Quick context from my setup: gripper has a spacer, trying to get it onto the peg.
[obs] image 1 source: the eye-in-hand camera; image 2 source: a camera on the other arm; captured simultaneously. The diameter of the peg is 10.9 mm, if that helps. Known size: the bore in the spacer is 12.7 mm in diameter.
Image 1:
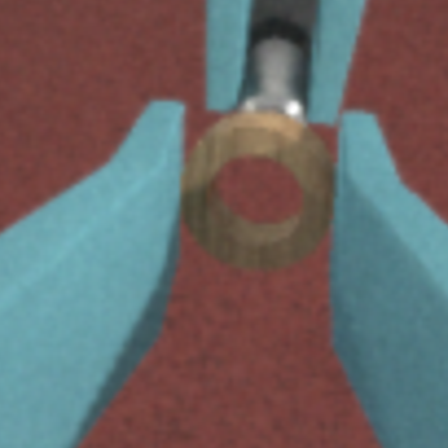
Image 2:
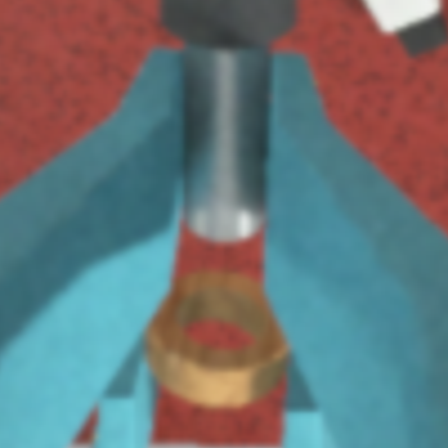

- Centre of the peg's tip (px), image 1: (270, 130)
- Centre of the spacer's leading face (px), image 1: (262, 181)
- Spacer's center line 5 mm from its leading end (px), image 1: (256, 196)
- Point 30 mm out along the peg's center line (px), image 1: (260, 223)
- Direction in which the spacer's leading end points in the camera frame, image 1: [0.12, -0.31, 0.94]
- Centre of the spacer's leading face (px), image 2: (221, 317)
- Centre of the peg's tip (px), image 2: (224, 222)
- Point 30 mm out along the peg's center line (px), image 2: (222, 394)
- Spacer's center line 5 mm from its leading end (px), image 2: (217, 345)
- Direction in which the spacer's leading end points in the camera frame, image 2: [0.14, -0.90, -0.40]
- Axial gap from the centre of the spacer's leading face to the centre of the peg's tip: 16.5 mm
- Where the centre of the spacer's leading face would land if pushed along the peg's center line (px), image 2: (223, 219)
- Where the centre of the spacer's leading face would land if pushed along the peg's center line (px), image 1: (267, 134)

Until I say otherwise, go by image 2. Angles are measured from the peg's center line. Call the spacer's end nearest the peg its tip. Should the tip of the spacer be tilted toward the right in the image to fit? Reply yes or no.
no

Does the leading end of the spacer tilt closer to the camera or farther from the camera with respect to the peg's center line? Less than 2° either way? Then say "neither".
neither

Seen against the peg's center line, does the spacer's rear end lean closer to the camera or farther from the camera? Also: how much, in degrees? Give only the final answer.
0°

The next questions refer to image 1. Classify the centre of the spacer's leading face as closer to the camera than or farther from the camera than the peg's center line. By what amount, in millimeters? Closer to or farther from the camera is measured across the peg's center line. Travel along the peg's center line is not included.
Farther, 0.6 mm

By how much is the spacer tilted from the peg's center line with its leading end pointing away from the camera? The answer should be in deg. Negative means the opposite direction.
0
